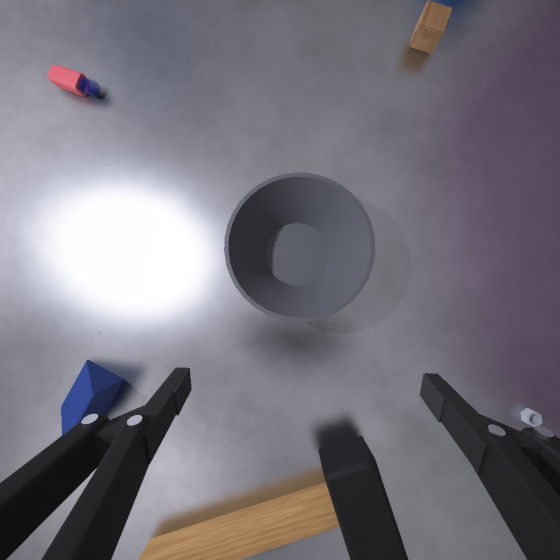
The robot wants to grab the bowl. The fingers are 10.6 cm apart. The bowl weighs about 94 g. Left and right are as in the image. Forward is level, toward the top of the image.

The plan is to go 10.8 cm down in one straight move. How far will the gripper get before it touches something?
All the way
